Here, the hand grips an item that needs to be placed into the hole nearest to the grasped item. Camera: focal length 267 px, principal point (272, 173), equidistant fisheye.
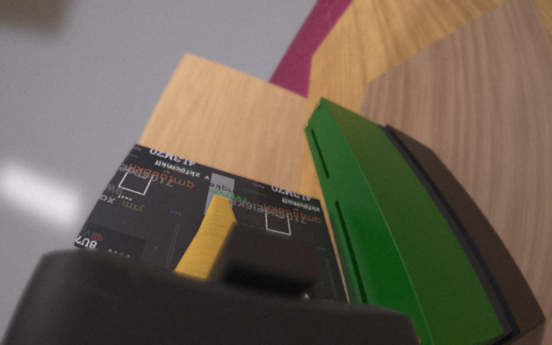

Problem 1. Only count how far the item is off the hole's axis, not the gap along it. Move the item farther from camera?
No
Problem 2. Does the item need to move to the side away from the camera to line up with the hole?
No
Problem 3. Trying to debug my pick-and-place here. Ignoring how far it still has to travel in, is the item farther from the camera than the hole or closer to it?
Farther
